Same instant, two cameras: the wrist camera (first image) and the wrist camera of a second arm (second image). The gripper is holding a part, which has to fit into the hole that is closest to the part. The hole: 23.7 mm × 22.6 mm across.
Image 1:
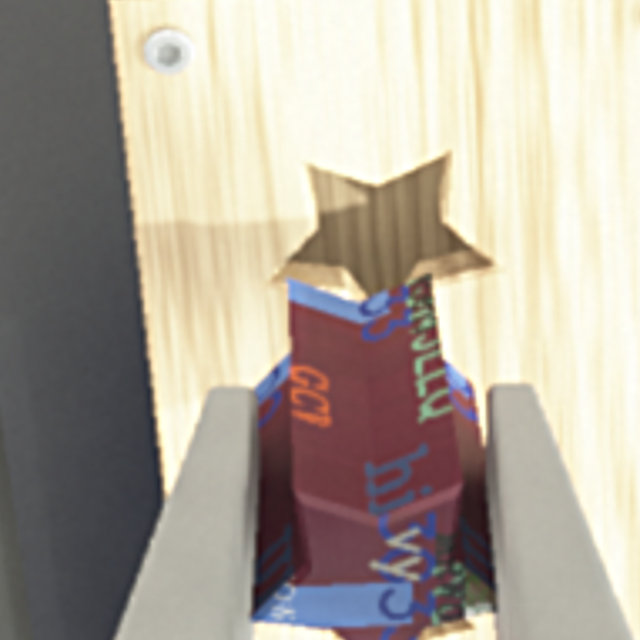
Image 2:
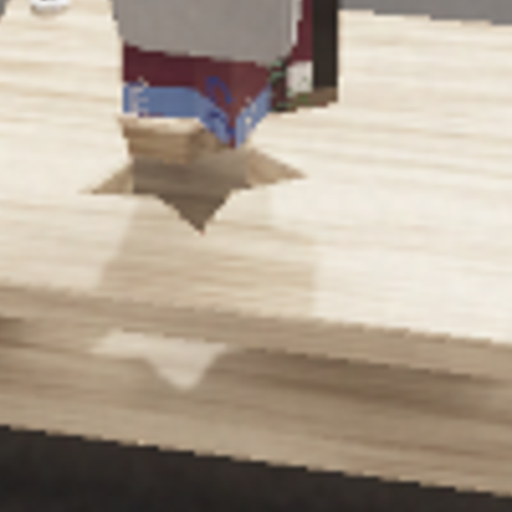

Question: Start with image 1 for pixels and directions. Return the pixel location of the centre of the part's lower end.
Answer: (360, 354)
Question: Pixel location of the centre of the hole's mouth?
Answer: (380, 245)
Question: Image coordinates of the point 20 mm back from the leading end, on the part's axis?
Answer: (371, 489)
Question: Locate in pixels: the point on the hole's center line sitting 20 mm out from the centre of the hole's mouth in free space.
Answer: (389, 364)
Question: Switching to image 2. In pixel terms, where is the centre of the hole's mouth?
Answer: (190, 163)
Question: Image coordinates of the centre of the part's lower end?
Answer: (229, 94)
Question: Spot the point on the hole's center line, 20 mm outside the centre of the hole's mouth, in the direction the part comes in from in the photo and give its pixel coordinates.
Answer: (186, 6)
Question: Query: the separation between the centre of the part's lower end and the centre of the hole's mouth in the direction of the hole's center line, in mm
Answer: 11
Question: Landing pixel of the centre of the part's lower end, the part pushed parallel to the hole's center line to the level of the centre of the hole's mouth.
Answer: (230, 182)
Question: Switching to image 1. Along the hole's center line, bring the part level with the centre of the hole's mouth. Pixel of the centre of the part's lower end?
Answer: (356, 288)
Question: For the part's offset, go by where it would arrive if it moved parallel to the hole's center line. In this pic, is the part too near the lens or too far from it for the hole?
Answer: Too far
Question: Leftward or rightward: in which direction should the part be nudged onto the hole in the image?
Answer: Rightward
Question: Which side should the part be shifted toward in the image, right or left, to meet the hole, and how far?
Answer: Right, 3 mm
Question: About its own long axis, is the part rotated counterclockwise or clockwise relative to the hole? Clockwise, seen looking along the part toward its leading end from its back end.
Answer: Clockwise
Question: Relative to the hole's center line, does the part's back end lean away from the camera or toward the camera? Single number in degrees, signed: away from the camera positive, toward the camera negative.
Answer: -1
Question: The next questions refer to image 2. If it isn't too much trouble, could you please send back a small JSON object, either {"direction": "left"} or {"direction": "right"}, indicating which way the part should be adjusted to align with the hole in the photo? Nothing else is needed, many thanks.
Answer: {"direction": "left"}
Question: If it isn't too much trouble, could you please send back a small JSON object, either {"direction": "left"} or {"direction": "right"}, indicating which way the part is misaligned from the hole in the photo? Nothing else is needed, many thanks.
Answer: {"direction": "right"}
